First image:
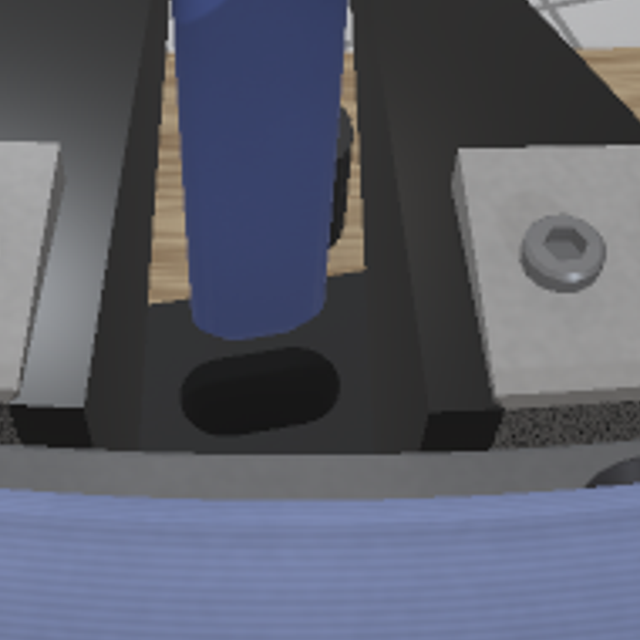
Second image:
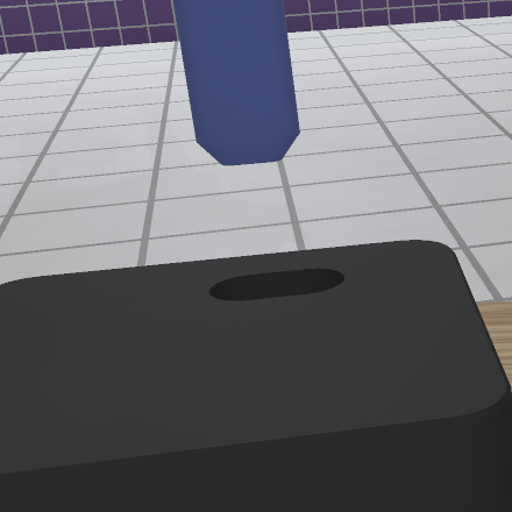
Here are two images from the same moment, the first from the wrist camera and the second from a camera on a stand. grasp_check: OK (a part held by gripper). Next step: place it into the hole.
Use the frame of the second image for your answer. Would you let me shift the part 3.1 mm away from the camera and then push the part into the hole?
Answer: Yes. It's already straight, so go ahead.
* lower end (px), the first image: (258, 323)
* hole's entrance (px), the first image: (260, 391)
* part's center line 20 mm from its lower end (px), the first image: (258, 225)
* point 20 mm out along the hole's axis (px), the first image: (261, 313)
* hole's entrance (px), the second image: (277, 284)
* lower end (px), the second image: (252, 161)
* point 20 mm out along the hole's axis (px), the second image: (261, 171)
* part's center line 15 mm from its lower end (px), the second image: (238, 68)
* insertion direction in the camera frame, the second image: [0.04, 0.92, 0.40]
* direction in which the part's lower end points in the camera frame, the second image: [0.04, 0.92, 0.40]
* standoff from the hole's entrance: 22.6 mm
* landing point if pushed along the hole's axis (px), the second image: (270, 290)
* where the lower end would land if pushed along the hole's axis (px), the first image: (257, 410)

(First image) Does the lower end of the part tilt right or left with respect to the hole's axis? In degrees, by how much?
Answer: 0°
